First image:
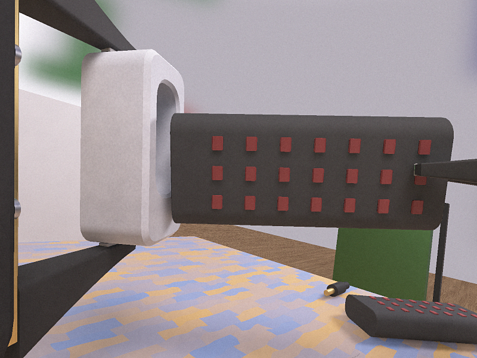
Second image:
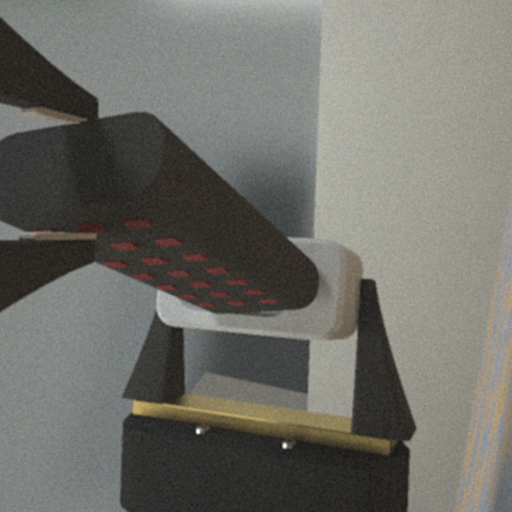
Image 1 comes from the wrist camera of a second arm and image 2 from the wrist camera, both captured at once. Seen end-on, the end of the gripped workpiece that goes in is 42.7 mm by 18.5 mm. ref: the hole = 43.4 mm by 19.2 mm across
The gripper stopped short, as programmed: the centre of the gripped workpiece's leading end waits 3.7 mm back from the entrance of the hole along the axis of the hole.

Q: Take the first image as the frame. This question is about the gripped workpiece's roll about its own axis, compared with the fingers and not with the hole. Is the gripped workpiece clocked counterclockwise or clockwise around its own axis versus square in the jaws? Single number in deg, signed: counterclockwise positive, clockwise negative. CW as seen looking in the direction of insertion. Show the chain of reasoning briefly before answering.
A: Across its tip, its midline runs from [175, 113] to [177, 220]
Square in the fingers, that would run from [177, 114] to [175, 222]
So it's rolled about 8° counterclockwise
So: +8
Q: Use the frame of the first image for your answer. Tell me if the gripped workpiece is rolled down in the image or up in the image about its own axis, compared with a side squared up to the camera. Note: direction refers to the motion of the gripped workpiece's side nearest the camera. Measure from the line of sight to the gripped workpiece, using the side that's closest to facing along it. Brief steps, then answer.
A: Across its tip, its midline runs from [175, 113] to [177, 220]
Square to the camera, that would run from [177, 114] to [175, 222]
So it's rolled about 7° down in the image
So: Down
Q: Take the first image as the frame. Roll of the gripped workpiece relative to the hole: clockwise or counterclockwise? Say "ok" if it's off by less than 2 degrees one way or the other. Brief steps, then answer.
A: Across its tip, its midline runs from [175, 113] to [177, 220]
Matched to the hole, that would run from [177, 114] to [175, 222]
So it's rolled about 8° counterclockwise
So: Counterclockwise
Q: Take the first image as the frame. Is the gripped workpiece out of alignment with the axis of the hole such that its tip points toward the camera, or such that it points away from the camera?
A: Toward
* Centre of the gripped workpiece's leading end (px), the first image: [176, 168]
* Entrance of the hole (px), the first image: [168, 140]
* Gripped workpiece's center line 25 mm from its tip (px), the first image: [239, 170]
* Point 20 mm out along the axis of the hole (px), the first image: [217, 140]
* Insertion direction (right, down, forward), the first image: [-0.98, -0.03, 0.19]
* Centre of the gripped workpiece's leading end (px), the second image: [258, 285]
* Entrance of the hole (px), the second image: [233, 282]
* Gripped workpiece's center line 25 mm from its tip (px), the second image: [227, 266]
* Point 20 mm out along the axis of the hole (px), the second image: [206, 278]
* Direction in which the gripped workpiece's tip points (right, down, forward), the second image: [0.32, 0.30, 0.90]
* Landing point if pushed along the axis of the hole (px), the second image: [262, 286]
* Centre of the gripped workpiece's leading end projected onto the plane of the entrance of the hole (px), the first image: [167, 168]
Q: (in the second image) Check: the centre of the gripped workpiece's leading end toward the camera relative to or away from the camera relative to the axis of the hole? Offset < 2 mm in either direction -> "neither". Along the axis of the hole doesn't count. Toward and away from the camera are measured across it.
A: Toward
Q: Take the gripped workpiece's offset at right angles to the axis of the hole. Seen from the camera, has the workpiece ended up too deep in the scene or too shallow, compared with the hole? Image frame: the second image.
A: Too shallow
